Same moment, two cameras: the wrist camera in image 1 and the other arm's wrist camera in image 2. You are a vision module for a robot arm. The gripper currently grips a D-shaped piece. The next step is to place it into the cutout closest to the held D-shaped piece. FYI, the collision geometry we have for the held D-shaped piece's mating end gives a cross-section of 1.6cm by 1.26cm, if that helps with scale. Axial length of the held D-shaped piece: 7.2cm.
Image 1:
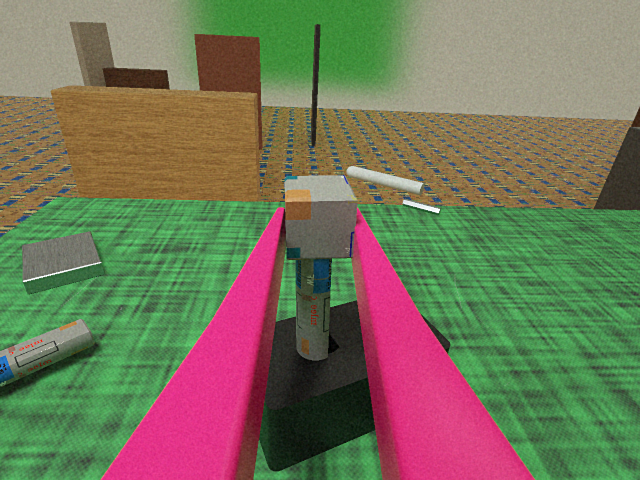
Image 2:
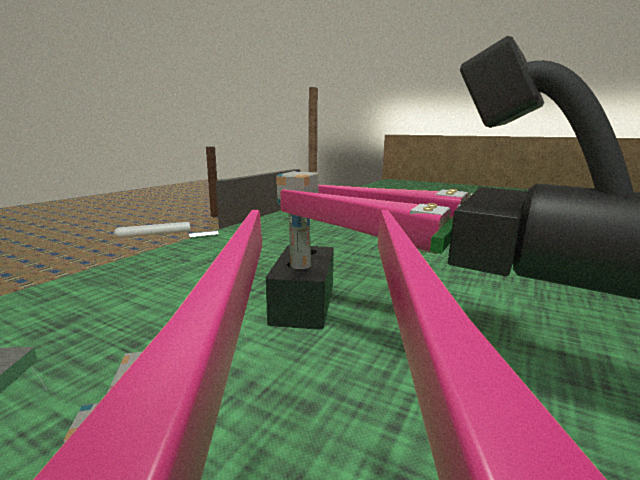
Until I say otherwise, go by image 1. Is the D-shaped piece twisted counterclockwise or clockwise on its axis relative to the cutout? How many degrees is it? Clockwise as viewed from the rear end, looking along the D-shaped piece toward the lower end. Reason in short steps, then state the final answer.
Across its lower end, its midline runs from (302, 348) to (327, 347)
Matched to the cutout, that would run from (303, 351) to (326, 344)
So it's rolled about 20° clockwise
Final answer: 20° clockwise
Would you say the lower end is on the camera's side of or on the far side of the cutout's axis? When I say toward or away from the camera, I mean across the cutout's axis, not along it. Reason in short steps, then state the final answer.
Image 1: lower end at (315, 347), cutout at (322, 339)
Image 2: lower end at (300, 266), cutout at (297, 264)
Let g be the gap along the axis, d the offset away from image 1's camera, and s the offset to the right in image 1
s ≈ -2.7 mm
In image 1 it looks -3.6 mm out along the axis: 0.72 g + 0.69 d + 0.01 s = -3.6
In image 2 it looks 2.8 mm across the axis (right is positive): -0.79 d + 0.61 s = 2.8
Solving: g = 0.4 mm, d = -5.6 mm
Final answer: camera's side
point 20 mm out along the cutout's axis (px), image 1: (324, 303)
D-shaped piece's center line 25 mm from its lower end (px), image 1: (316, 300)
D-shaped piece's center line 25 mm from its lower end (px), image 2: (299, 236)
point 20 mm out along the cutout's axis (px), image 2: (297, 240)
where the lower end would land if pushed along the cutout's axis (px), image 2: (300, 267)
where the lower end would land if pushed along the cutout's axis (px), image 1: (315, 348)
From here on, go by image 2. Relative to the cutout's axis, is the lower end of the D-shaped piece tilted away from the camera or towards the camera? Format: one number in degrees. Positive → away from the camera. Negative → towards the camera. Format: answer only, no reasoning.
+1
